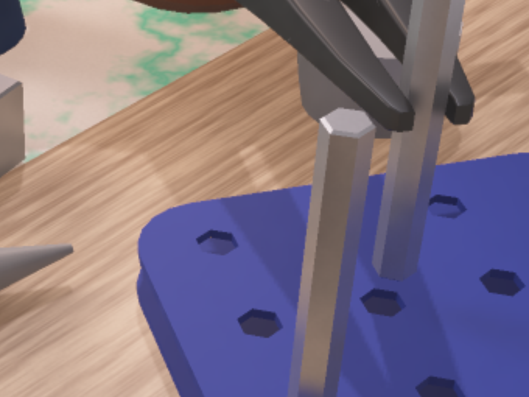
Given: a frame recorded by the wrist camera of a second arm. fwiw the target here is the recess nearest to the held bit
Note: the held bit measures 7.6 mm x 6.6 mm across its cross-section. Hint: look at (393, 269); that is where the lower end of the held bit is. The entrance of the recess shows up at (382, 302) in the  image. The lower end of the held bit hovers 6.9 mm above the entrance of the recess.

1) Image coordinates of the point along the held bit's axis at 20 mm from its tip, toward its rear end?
(410, 172)
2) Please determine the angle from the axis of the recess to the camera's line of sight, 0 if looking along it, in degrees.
51
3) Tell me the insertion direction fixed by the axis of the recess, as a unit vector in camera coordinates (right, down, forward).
[0.01, 0.76, 0.65]
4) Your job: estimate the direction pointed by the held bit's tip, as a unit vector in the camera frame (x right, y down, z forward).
[0.01, 0.76, 0.65]
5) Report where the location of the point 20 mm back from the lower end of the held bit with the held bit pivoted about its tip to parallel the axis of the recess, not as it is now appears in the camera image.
(410, 172)
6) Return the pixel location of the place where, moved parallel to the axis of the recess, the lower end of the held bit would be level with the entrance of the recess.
(388, 301)
